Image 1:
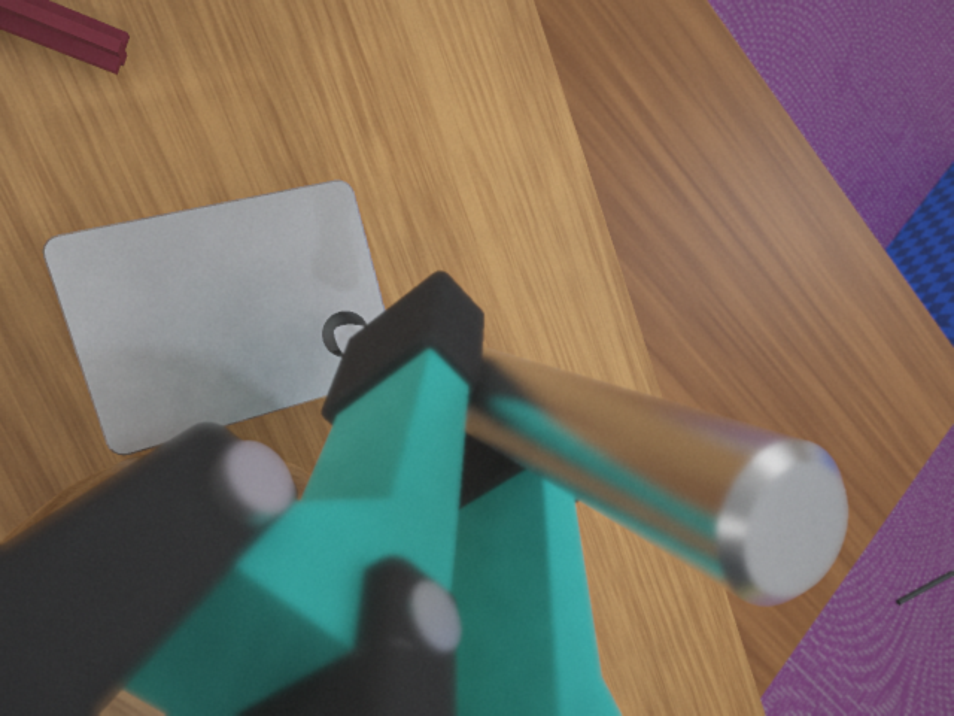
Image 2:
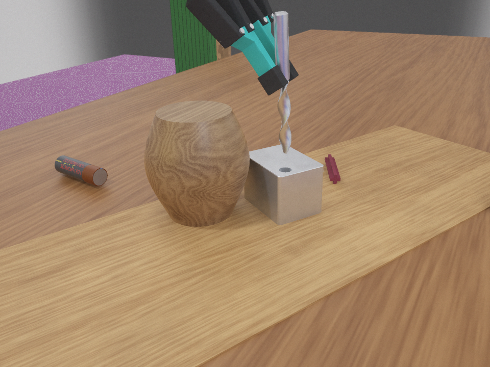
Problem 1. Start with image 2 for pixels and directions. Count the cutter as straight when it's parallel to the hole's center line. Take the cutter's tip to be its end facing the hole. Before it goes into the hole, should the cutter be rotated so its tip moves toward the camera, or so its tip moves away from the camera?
It should be rotated so its tip moves toward the camera.
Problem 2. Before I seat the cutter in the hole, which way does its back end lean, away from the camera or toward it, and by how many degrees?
Toward the camera, by 5 degrees.
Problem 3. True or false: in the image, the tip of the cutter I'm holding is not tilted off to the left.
True
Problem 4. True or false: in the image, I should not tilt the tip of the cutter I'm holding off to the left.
False
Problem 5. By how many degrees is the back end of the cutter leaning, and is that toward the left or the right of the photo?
3°, toward the left.
